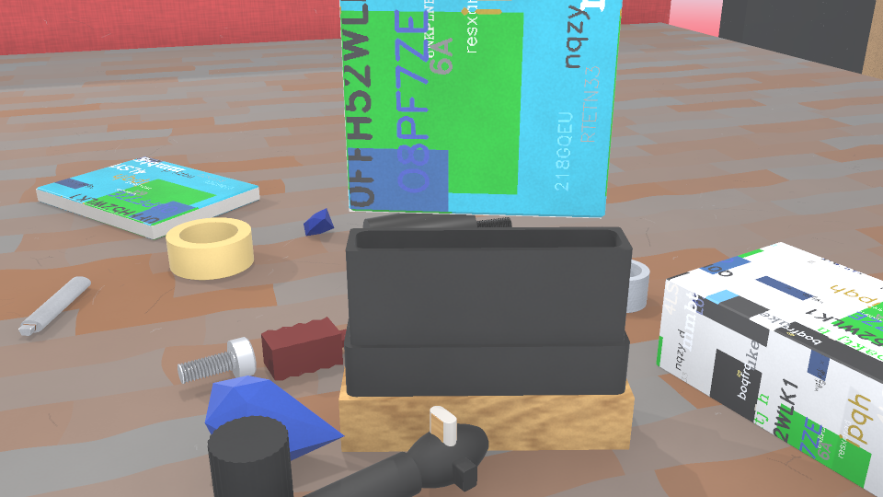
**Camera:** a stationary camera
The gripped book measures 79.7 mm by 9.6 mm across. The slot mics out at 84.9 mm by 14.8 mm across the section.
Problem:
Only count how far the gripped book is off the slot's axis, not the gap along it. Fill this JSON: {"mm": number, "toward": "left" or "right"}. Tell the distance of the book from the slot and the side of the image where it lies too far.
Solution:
{"mm": 3.8, "toward": "left"}

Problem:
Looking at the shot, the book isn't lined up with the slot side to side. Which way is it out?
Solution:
Left

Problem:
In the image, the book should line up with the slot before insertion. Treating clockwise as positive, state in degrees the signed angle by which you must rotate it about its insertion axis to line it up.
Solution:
-5°

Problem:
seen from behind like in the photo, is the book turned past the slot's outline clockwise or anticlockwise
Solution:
clockwise

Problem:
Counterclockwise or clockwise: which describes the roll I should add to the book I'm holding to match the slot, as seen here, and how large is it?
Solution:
Counterclockwise, 5°.
